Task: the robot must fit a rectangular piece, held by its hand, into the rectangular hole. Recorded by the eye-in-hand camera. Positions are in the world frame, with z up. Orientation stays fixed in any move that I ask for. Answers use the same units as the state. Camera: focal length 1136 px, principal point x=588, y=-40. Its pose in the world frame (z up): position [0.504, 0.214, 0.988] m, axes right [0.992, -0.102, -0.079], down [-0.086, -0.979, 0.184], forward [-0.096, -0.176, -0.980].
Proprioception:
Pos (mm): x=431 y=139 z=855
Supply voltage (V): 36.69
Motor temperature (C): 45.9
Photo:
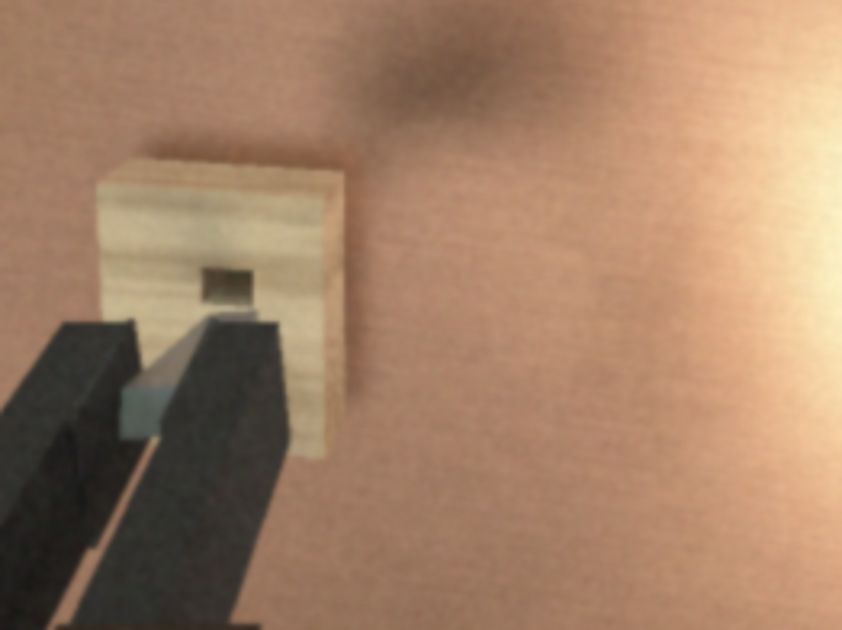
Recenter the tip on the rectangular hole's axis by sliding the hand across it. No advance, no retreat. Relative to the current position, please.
x=-3 y=5 z=0

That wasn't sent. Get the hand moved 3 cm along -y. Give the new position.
x=431 y=109 z=855
